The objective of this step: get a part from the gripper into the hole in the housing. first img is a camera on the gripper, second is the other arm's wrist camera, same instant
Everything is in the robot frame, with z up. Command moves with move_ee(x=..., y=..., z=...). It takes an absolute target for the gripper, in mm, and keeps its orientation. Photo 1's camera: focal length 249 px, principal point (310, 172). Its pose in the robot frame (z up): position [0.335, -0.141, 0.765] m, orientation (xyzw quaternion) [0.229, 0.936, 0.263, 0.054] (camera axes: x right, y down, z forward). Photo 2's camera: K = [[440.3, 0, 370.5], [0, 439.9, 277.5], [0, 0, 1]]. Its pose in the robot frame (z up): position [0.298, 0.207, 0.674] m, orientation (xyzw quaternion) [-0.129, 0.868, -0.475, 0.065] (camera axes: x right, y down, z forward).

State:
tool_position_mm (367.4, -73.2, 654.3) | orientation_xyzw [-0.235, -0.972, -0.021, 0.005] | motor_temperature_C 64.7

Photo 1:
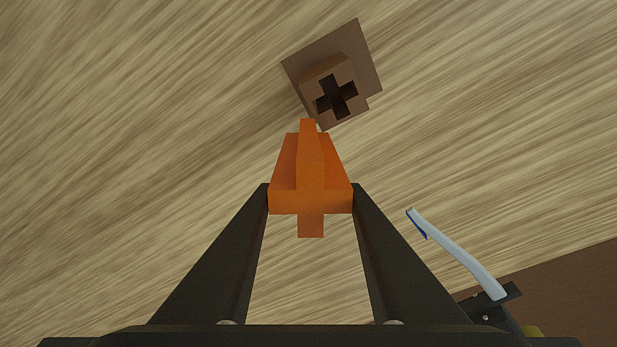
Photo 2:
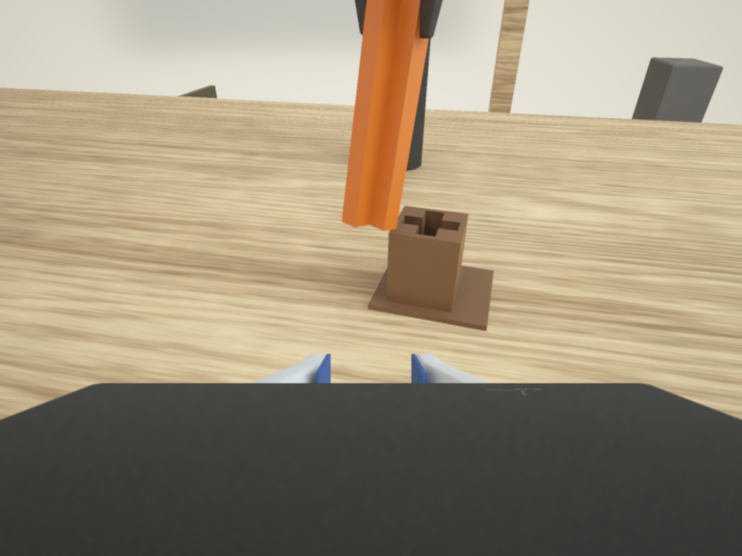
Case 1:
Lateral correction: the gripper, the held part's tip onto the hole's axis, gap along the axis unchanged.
move_ee(x=328.2, y=-94.5, z=654.3)
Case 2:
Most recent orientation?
[-0.235, -0.972, -0.021, 0.005]
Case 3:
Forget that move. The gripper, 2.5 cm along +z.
move_ee(x=367.4, y=-73.2, z=679.3)
